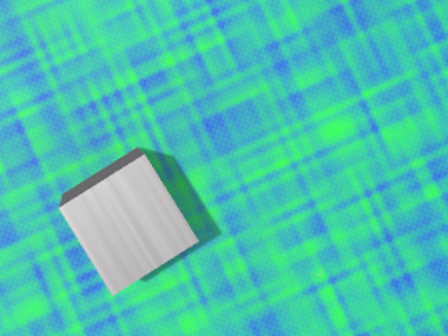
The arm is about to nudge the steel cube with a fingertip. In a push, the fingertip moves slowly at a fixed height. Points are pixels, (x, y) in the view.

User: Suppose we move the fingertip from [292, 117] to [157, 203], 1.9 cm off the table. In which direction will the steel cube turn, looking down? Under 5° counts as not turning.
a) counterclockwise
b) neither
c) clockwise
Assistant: b
